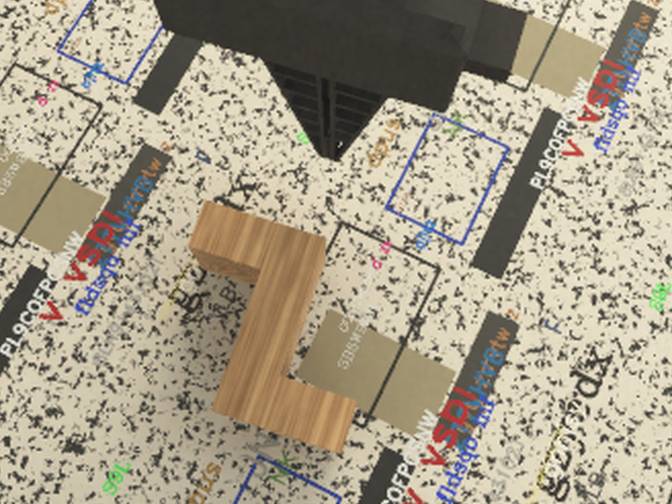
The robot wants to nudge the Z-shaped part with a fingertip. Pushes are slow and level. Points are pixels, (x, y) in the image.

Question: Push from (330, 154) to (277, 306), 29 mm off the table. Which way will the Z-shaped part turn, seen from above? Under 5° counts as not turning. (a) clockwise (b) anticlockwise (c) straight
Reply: c
